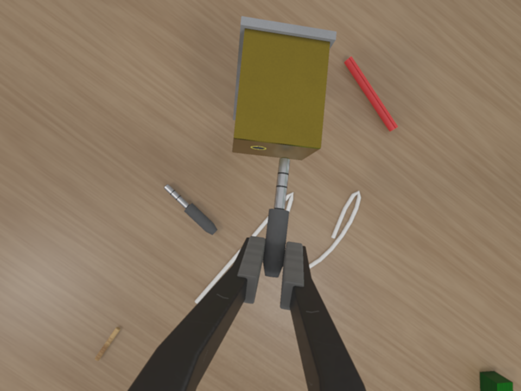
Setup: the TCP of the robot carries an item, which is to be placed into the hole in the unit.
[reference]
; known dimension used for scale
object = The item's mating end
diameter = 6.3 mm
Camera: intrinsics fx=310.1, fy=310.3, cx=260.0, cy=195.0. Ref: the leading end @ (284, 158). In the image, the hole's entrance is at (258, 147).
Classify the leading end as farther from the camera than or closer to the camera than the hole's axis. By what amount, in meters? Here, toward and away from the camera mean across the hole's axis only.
Can't tell exactly from this view: probably between 0.005 m farther and 0.016 m farther. A closer look or another angle would help.
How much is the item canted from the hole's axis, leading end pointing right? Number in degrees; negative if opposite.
1
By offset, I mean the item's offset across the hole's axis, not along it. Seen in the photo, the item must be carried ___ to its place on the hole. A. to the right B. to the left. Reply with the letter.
B
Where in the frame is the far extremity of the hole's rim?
(258, 149)
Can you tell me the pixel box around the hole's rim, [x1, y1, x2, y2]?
[252, 146, 264, 149]
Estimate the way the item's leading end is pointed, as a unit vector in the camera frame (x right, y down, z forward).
[0.12, -0.98, 0.15]
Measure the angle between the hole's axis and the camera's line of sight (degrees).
79 degrees
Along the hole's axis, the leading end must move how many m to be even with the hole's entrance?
0.003 m
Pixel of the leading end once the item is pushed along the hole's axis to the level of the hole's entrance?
(285, 153)
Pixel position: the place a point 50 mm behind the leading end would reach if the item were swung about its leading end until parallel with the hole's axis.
(276, 246)
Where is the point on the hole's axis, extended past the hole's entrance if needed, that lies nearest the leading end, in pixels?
(258, 152)
